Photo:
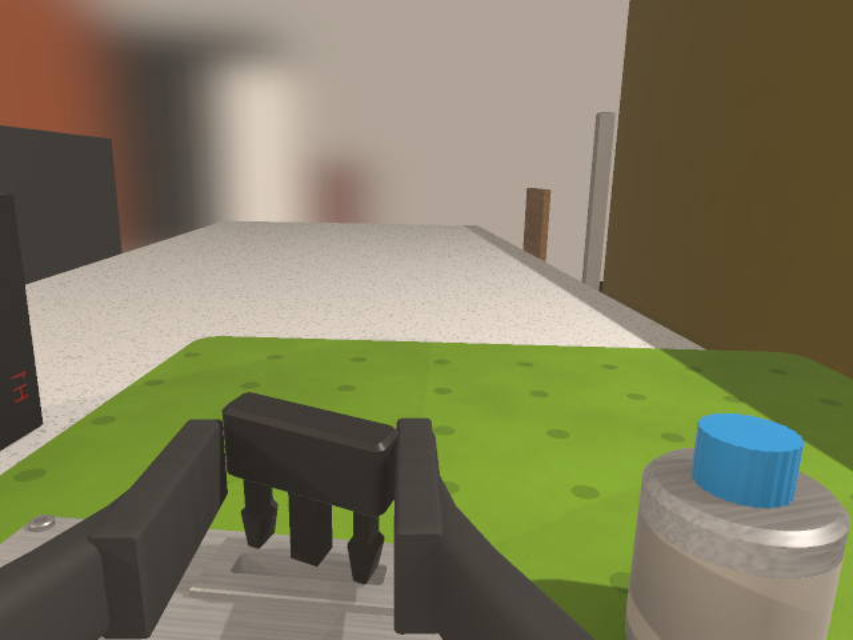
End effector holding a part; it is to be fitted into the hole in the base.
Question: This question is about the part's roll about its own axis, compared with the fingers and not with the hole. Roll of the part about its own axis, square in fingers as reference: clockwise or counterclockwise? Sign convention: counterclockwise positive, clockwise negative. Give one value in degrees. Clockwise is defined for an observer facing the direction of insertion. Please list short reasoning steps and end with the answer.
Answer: Across its leading end, its midline runs from (255, 536) to (372, 574)
Square in the fingers, that would run from (243, 554) to (379, 555)
So it's rolled about 23° clockwise
Answer: -23
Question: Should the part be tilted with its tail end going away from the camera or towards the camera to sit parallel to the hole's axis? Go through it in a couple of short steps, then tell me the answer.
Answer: If it were straight, the part would be seen about 56° from end-on
It's seen about 49° from end-on
Its tail end leans 56 - 49 = 7° towards the camera, so its leading end points away from the camera
Answer: away
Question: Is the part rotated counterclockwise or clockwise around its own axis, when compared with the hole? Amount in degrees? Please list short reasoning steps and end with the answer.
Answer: Across its leading end, its midline runs from (255, 536) to (372, 574)
Matched to the hole, that would run from (246, 547) to (378, 561)
So it's rolled about 15° clockwise
Answer: clockwise, 15°
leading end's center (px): (311, 554)
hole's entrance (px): (309, 568)
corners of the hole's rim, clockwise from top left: (241, 553), (387, 565), (382, 585), (228, 572)
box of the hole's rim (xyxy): [228, 553, 387, 585]
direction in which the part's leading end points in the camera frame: [-0.04, 0.94, 0.34]
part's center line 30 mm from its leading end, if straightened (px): (309, 421)
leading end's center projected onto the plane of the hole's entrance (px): (312, 562)
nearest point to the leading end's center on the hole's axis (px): (309, 560)
